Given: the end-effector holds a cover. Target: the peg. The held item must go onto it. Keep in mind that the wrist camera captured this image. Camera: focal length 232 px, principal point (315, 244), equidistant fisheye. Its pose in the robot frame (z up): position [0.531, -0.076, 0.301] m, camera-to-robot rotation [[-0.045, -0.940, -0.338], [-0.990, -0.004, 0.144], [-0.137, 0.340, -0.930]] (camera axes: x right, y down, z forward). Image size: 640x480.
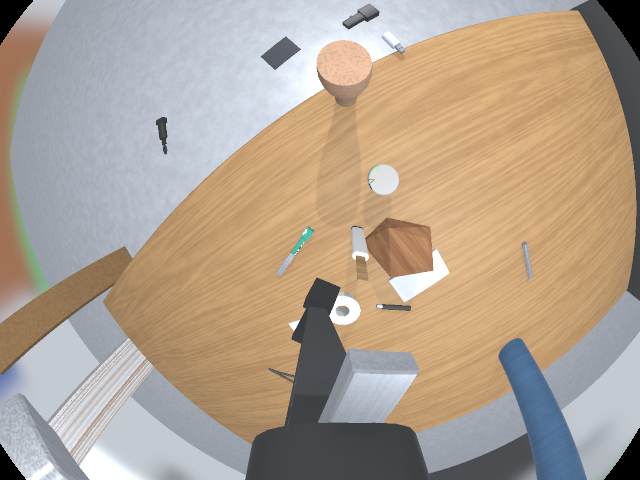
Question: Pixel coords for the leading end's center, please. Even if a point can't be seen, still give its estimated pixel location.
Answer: (326, 287)

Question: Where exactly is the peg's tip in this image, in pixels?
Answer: (363, 281)

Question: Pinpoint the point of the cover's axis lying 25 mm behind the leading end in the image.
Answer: (316, 310)

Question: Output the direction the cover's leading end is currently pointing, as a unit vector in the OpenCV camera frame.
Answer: [0.32, -0.48, 0.82]

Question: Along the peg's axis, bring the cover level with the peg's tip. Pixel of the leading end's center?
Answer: (327, 283)

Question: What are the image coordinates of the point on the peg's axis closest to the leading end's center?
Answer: (363, 285)

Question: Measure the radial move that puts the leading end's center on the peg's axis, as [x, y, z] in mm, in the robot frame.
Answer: [2.3, -27.8, 0.0]

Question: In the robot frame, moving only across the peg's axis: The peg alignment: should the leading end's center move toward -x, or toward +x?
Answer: +x

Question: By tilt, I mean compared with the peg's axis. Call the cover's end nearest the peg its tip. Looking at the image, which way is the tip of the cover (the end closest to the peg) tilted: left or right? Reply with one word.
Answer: right

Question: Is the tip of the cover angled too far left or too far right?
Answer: Too far right

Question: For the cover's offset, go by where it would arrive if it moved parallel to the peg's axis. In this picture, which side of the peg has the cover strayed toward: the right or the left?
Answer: It has strayed toward the left.

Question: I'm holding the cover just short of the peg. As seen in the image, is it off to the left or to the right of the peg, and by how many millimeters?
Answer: To the left, 27.8 mm

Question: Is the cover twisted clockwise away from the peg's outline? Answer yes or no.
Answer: Yes

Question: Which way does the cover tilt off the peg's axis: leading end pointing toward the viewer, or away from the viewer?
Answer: toward

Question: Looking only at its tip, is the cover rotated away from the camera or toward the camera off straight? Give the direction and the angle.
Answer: Toward the camera, 10°

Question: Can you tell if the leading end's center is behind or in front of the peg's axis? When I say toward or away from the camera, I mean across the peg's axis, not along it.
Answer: behind

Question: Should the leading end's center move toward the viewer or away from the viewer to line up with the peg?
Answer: toward

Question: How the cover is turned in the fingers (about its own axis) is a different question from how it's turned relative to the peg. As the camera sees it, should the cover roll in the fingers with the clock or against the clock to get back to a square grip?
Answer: against the clock

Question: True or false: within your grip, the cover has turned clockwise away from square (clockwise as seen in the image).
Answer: True
